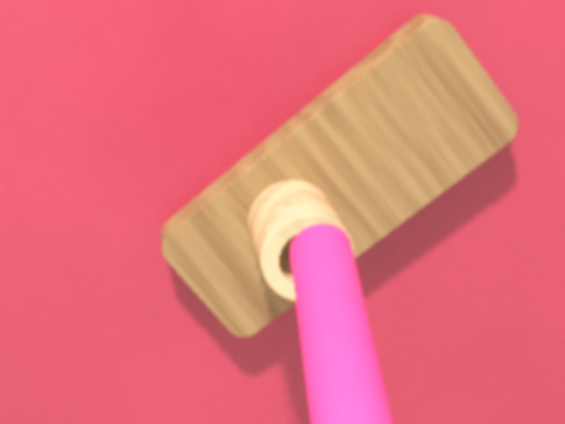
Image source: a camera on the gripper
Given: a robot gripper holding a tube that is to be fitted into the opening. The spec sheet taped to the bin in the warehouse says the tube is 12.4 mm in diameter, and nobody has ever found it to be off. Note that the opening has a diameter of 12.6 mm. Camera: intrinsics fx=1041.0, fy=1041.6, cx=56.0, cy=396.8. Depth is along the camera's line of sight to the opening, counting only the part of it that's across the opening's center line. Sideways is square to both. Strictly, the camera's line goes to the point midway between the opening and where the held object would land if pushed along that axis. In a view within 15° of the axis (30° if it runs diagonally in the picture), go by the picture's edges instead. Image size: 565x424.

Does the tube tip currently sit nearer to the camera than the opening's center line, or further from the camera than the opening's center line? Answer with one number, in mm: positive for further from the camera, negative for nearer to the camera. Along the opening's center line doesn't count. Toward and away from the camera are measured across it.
-3.1
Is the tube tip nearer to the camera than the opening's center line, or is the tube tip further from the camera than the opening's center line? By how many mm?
3.1 mm nearer
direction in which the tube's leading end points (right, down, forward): [0.13, -0.56, 0.82]
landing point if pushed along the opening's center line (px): [314, 240]
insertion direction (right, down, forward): [0.06, -0.44, 0.90]
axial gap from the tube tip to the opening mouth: 7.3 mm
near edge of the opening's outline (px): [295, 234]
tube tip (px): [320, 251]
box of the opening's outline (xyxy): [278, 231, 338, 287]
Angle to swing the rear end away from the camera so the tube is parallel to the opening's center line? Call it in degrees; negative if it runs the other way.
-6
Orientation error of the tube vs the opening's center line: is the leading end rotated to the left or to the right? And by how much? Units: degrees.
7° right
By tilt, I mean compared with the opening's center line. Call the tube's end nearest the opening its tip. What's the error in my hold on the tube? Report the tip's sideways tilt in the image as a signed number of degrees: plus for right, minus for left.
7°
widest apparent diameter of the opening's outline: 61 px
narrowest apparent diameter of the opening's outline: 55 px
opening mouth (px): [308, 259]
